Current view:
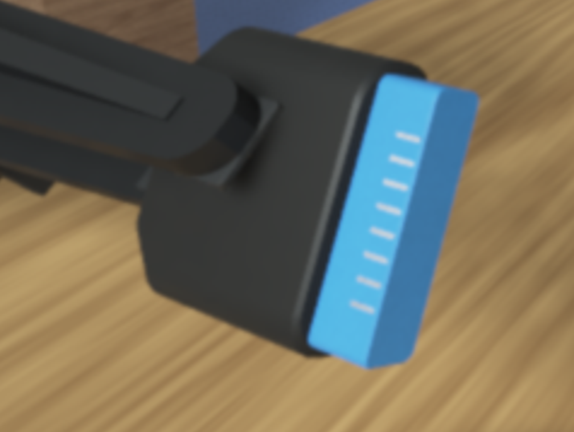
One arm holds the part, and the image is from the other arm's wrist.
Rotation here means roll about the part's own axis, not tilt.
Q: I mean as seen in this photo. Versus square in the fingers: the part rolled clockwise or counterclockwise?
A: counterclockwise
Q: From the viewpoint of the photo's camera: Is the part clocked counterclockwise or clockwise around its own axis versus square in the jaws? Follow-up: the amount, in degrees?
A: 24.8 degrees counterclockwise
